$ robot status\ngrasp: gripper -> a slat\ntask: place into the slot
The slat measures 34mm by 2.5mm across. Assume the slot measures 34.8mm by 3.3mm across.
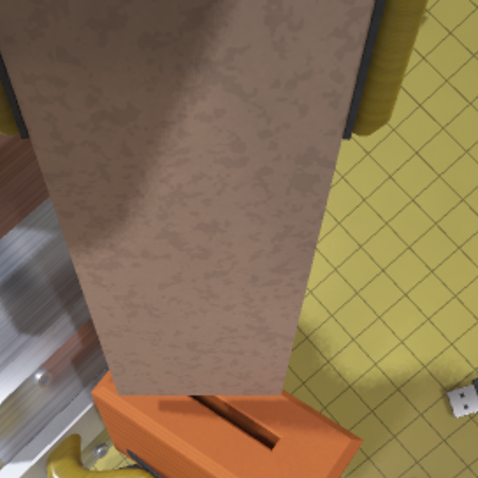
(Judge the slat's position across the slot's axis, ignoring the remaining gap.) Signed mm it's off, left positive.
2.1 mm
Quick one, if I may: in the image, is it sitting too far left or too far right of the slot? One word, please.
left
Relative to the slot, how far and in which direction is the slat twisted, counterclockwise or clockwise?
It's twisted 35° counterclockwise.
